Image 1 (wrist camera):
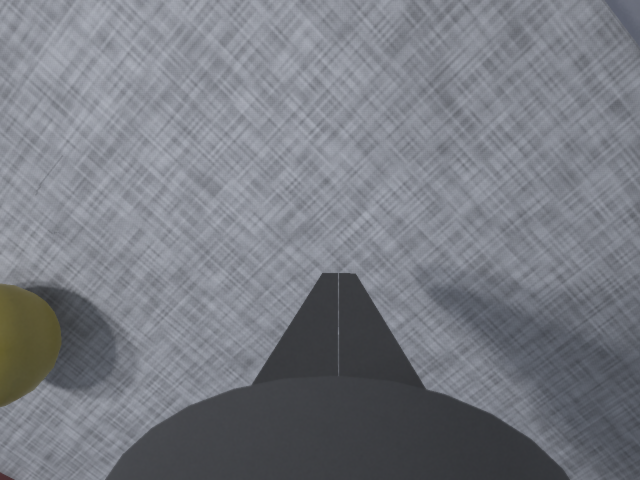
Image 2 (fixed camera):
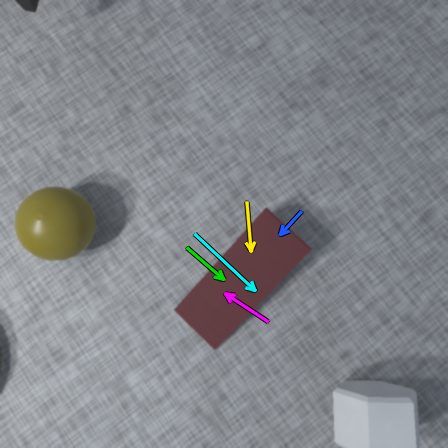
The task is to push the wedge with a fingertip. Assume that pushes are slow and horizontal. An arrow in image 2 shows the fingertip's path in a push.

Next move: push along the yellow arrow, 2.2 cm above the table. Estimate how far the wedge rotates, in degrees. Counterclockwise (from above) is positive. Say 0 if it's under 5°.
-14

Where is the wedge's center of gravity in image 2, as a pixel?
[252, 266]
